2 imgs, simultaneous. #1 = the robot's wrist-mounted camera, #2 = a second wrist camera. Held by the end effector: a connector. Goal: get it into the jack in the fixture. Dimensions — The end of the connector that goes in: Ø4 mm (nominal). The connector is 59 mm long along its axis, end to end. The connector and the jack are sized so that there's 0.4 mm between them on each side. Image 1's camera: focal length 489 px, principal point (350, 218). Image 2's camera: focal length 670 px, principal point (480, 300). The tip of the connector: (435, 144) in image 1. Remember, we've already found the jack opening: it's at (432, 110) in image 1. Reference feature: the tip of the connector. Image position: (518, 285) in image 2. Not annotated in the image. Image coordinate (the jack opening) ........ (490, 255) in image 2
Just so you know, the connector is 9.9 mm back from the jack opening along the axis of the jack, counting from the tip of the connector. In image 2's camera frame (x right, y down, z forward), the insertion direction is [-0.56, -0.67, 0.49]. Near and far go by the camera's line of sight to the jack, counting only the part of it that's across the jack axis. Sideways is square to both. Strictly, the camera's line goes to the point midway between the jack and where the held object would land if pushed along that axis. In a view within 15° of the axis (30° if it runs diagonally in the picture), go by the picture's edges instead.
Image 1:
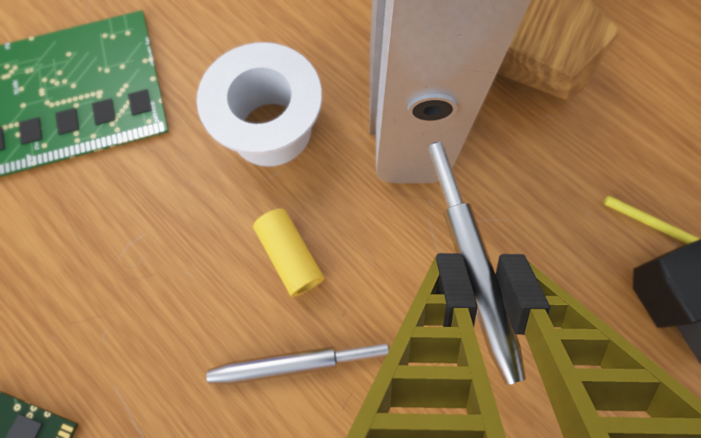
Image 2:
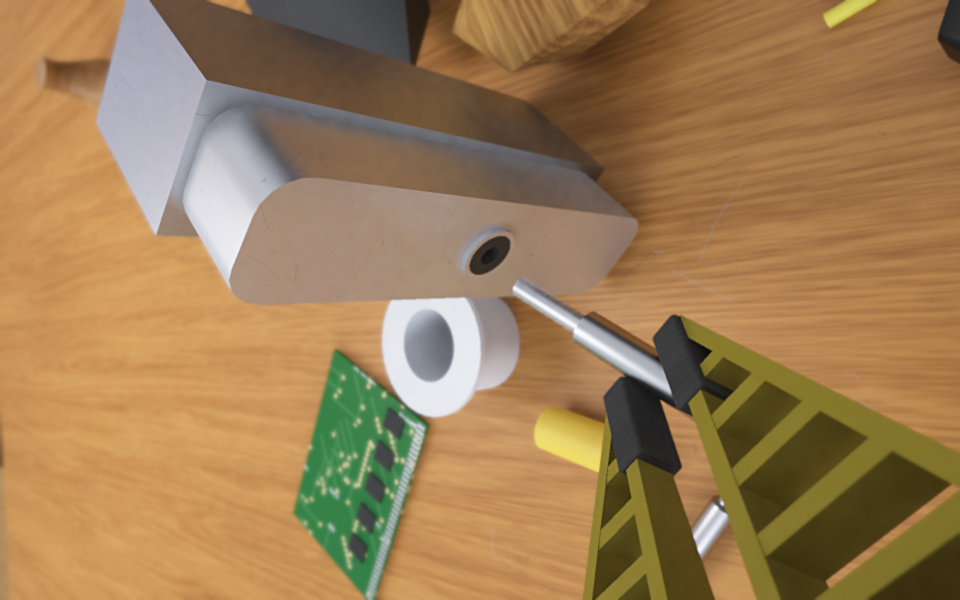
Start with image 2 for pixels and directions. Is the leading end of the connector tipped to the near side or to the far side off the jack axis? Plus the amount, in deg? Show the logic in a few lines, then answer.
If it were straight, the connector would be seen about 62° from end-on
It's seen about 55° from end-on
Its back end leans 62 - 55 = 7° to the near side, so its leading end points to the far side
Answer: 7° to the far side

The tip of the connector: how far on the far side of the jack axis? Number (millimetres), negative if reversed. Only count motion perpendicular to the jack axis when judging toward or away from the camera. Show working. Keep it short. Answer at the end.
Image 2: leading end at (518, 285), jack at (490, 255)
Image 1: leading end at (435, 144), jack at (432, 110)
Let g be the gap along the axis, d the offset away from image 2's camera, and s the offset to the right in image 2
s ≈ 0.1 mm
In image 2 it looks 8.2 mm out along the axis: 0.85 g + 0.52 d = 8.2
In image 1 it looks 0.3 mm across the axis (right is positive): -0.61 d + 0.79 s = 0.3
Solving: g = 9.9 mm, d = -0.4 mm
Answer: -0.4

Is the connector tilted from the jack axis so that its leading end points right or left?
left

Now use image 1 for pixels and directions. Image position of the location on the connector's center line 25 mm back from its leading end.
(466, 236)

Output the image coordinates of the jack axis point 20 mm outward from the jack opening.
(435, 181)

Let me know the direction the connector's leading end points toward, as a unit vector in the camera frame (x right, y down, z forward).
[-0.24, -0.92, 0.30]

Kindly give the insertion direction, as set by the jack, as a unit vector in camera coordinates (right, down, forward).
[0.01, -0.95, 0.30]

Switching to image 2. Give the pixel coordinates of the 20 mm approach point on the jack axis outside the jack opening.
(549, 321)

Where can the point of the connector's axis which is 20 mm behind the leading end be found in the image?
(594, 333)

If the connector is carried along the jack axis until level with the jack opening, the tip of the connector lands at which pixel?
(490, 254)

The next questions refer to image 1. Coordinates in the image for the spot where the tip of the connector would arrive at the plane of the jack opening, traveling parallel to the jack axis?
(433, 110)
